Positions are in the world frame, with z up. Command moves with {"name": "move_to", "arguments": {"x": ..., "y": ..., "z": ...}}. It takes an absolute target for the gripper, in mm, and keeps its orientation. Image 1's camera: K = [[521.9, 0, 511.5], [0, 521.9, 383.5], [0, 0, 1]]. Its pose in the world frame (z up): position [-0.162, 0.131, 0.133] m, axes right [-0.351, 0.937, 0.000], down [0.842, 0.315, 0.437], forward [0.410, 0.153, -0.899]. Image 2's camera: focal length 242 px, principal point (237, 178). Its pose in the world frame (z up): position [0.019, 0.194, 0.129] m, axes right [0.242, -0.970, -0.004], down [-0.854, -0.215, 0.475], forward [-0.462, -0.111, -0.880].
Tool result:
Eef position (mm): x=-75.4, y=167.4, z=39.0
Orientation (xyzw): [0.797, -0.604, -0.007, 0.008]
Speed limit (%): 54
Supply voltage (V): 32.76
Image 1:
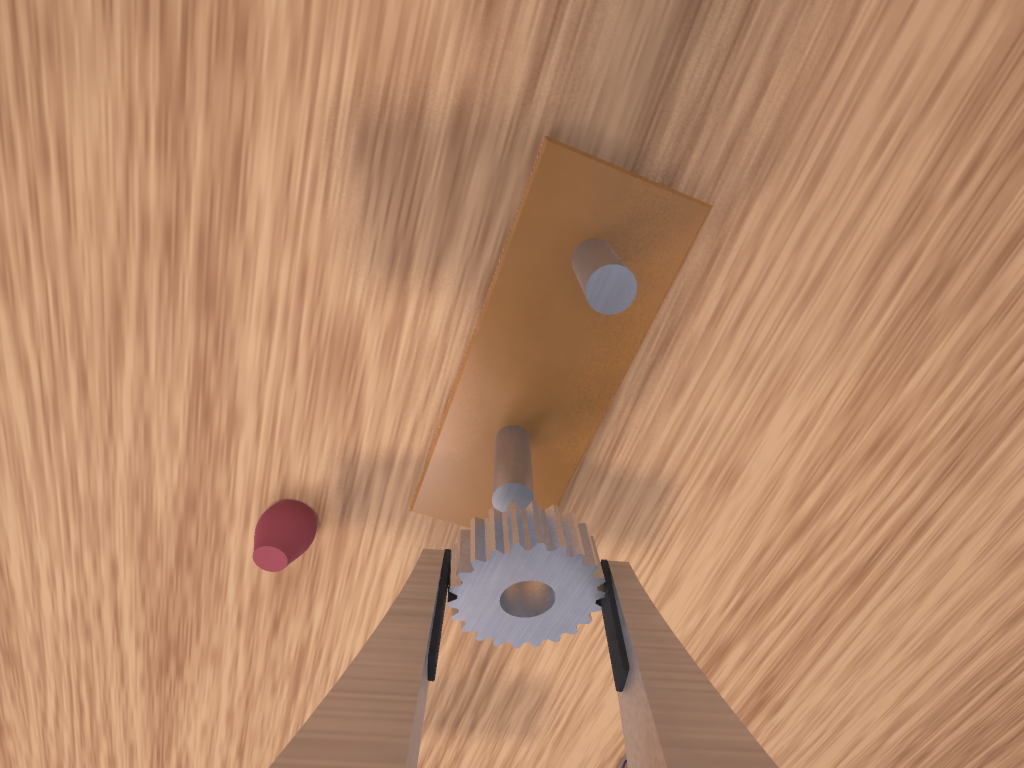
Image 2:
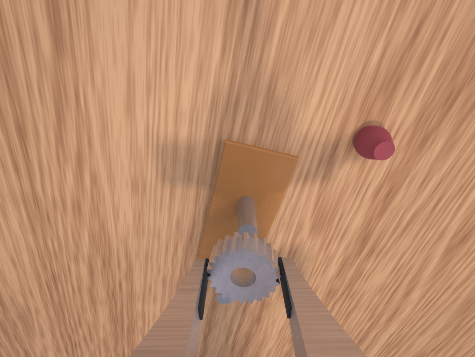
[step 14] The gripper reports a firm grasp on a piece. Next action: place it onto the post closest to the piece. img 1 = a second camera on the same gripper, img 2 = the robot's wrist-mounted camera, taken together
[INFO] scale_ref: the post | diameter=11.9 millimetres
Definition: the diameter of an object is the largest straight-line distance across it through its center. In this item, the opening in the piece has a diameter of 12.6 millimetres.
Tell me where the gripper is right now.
x=-75.4, y=167.4, z=39.0

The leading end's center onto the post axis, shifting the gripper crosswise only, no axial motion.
{"name": "move_to", "arguments": {"x": -74.8, "y": 165.1, "z": 39.0}}
